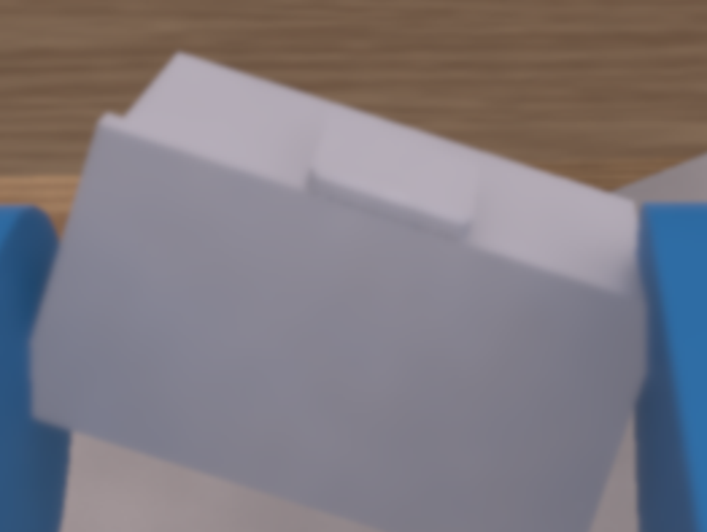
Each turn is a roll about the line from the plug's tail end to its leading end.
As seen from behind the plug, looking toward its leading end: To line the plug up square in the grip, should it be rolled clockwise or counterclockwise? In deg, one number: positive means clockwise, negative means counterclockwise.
-19
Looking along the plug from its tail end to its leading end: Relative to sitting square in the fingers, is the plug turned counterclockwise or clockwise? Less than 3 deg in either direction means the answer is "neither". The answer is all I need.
clockwise
